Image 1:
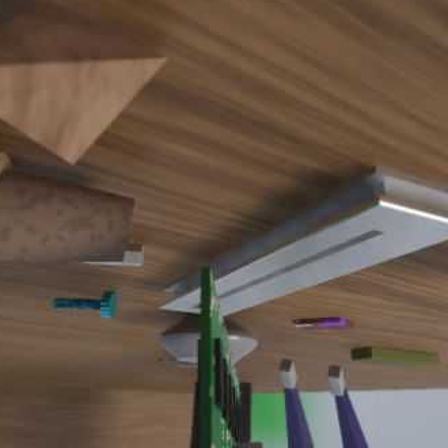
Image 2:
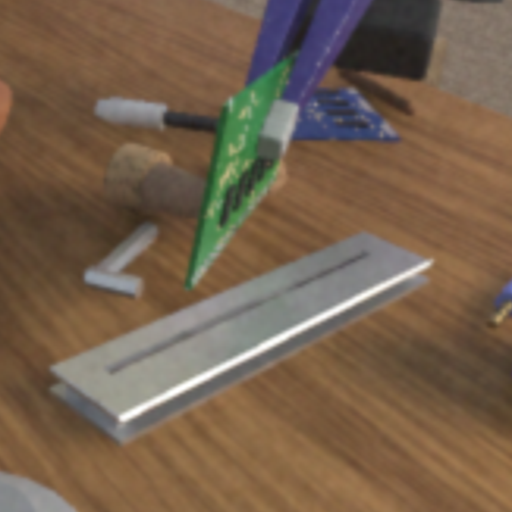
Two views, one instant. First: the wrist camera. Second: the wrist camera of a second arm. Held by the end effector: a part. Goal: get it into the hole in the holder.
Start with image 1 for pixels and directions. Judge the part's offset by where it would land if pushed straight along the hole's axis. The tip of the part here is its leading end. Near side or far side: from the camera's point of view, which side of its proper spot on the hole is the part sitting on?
Near side
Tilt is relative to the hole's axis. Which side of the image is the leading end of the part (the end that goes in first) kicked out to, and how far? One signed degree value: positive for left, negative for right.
5°
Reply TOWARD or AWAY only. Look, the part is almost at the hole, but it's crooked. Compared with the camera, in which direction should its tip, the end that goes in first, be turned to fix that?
TOWARD
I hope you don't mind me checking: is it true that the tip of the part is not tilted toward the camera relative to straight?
Yes
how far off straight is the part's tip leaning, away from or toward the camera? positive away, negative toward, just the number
+7°
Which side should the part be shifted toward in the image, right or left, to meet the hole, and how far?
Right, 8 mm
